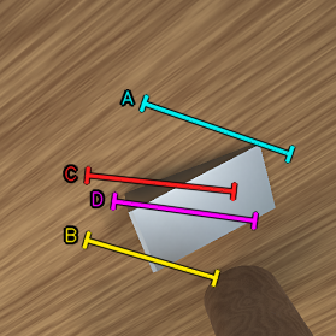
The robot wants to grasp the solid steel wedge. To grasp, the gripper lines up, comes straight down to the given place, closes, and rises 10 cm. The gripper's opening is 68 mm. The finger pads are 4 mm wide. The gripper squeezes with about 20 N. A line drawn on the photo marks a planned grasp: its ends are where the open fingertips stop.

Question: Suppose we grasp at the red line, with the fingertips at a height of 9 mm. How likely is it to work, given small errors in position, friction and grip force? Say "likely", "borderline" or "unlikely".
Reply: unlikely
